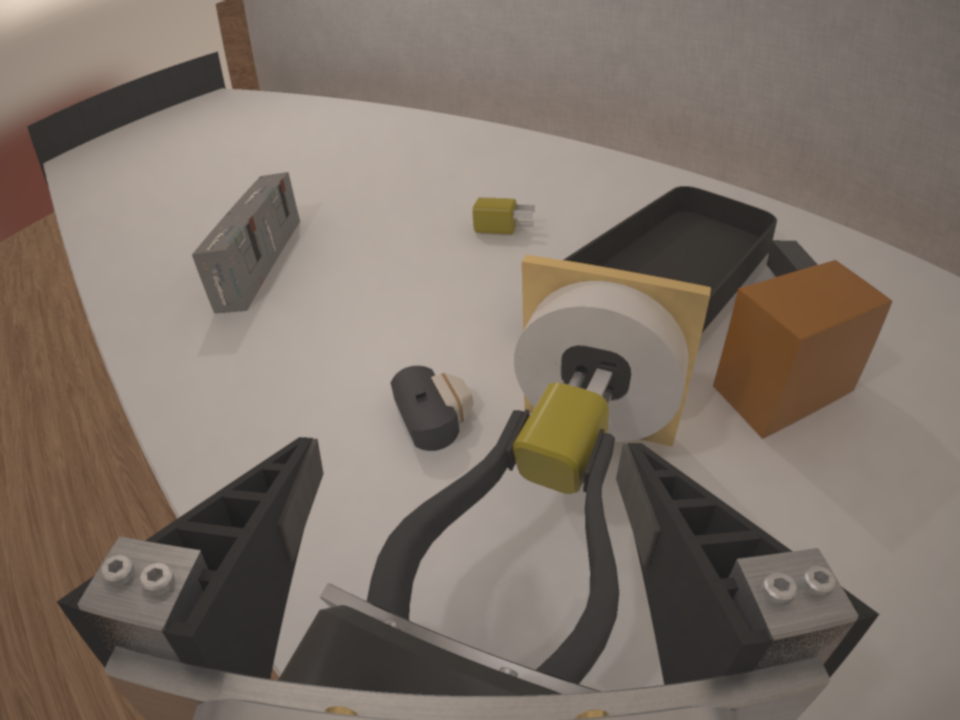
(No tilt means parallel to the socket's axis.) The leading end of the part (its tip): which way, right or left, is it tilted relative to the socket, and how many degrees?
Right, 5°

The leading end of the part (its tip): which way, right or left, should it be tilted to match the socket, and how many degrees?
Left, 5°

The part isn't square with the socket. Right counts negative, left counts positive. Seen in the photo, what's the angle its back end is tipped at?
5°

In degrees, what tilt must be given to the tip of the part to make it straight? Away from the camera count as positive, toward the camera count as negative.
+8°

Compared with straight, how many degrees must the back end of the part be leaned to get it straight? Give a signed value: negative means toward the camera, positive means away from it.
-8°

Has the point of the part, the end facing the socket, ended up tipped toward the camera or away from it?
Toward the camera

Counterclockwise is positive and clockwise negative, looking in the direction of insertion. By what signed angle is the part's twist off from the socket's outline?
+4°

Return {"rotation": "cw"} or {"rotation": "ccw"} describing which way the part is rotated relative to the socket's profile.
{"rotation": "ccw"}

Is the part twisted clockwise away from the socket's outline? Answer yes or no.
No
